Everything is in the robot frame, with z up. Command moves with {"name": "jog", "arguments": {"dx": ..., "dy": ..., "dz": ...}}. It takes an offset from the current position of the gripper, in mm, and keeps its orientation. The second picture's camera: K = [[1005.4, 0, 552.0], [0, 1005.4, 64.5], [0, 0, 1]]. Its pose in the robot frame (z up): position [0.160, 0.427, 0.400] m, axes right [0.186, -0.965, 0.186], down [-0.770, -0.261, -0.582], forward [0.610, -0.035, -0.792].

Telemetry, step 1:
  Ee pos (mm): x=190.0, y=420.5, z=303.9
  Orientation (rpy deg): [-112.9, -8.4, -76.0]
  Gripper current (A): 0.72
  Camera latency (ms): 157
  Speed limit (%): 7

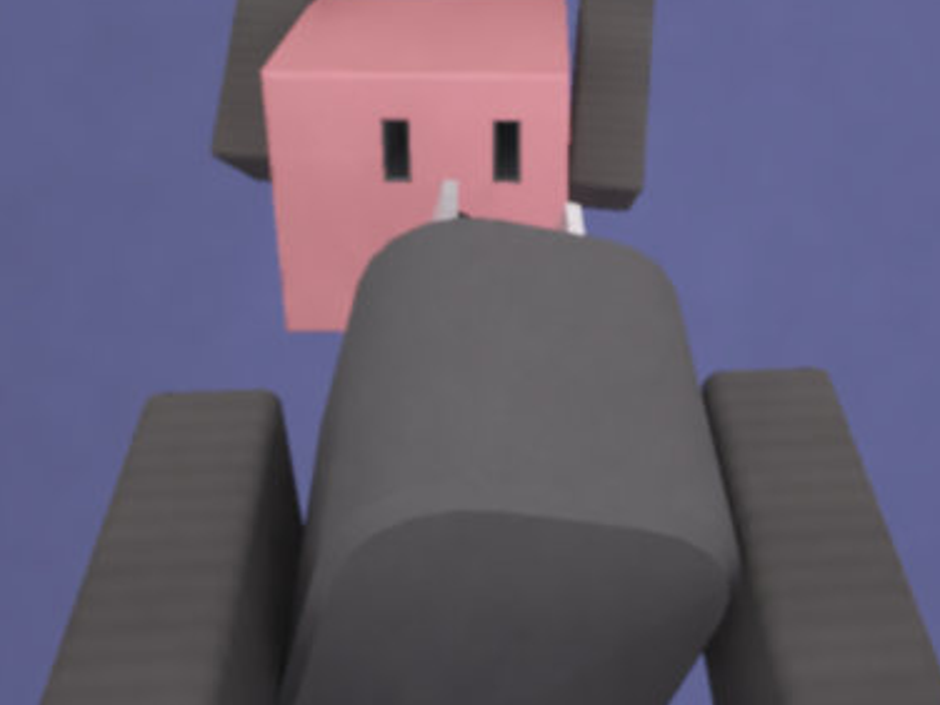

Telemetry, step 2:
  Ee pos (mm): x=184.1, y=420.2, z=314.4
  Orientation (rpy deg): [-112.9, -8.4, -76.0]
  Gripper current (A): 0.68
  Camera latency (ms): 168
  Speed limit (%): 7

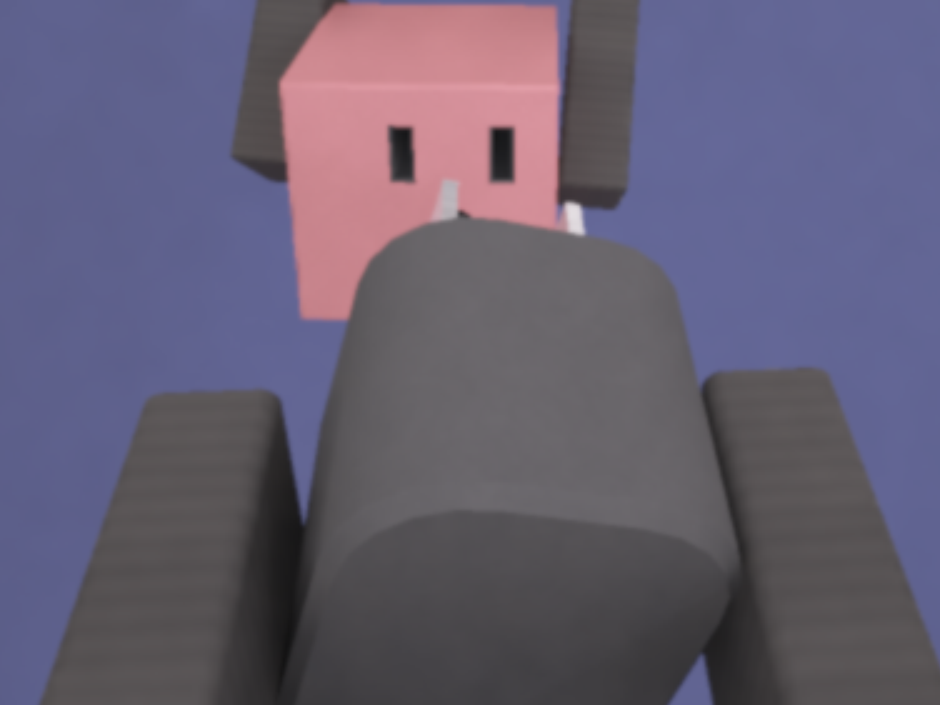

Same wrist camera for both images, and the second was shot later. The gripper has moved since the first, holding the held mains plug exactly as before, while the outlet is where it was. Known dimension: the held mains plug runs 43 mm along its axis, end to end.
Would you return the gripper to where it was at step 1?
{"name": "jog", "arguments": {"dx": 5.9, "dy": 0.3, "dz": -10.5}}

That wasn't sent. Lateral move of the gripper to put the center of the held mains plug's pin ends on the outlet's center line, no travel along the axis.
{"name": "jog", "arguments": {"dx": -4.0, "dy": 4.7, "dz": -5.8}}
